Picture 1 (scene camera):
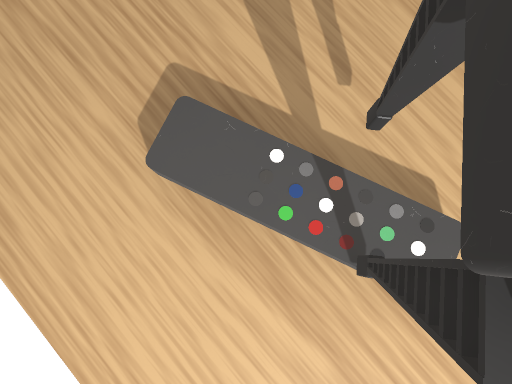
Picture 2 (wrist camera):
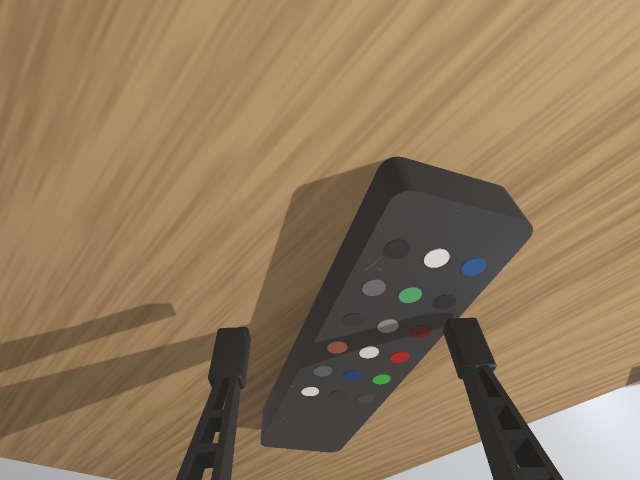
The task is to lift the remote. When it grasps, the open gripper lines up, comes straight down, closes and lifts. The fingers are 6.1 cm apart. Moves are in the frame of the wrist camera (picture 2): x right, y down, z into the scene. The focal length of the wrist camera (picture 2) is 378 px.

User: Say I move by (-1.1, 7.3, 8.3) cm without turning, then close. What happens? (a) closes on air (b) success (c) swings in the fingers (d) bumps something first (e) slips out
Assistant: e

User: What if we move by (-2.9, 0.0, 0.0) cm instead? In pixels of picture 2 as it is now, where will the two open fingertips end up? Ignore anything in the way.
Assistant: (156, 333) and (351, 325)

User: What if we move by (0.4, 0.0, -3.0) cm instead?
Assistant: (244, 364) and (503, 353)

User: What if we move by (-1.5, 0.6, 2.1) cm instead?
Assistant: (221, 335) and (385, 328)
